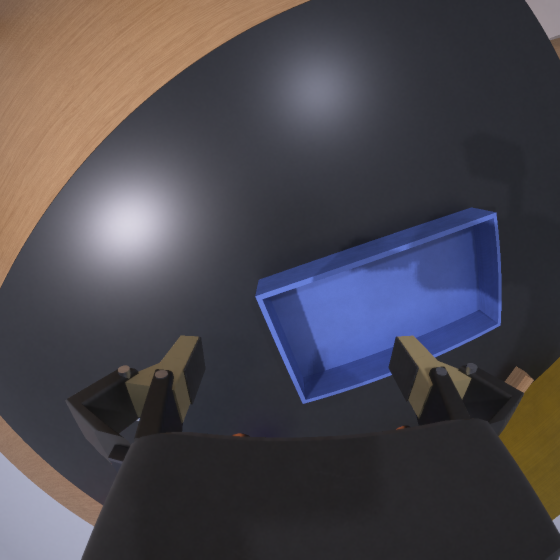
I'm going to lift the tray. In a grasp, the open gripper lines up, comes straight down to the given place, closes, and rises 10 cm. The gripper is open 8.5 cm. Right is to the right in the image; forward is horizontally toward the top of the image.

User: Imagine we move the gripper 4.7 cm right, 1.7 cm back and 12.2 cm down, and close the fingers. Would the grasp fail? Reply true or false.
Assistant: true
